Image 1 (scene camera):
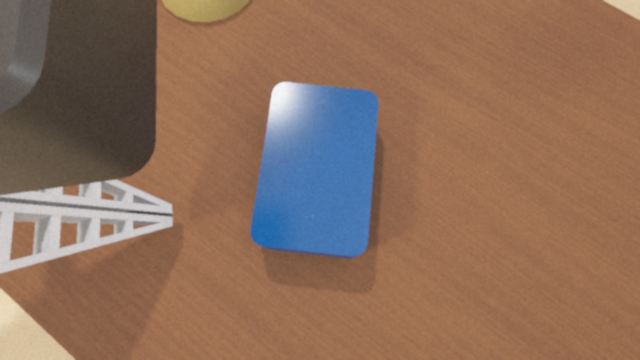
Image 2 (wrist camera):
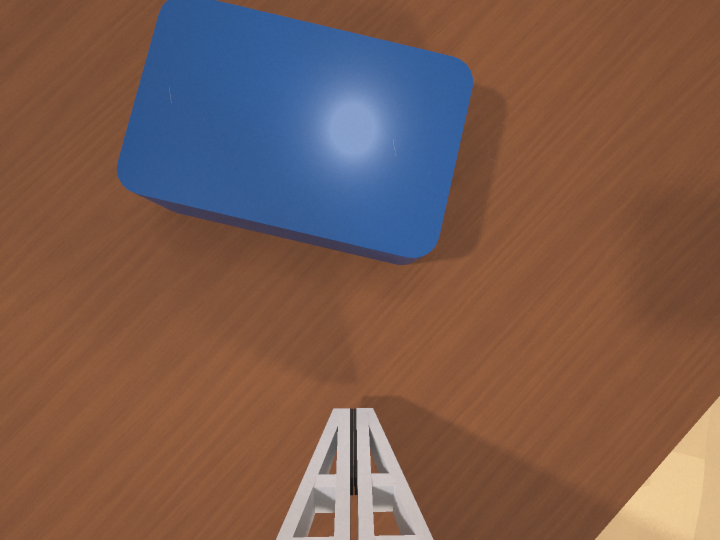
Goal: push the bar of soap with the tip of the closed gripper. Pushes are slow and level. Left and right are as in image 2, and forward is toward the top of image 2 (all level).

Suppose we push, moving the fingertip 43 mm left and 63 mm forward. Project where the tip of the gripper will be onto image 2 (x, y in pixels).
[196, 185]

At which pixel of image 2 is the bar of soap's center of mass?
[303, 141]

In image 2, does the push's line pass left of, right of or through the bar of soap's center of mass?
Left of it

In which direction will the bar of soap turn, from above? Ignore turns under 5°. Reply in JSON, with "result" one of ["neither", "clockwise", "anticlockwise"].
{"result": "clockwise"}

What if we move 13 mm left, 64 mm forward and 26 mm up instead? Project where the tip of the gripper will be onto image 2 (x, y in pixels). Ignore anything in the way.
[294, 151]

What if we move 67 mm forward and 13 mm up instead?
[353, 156]
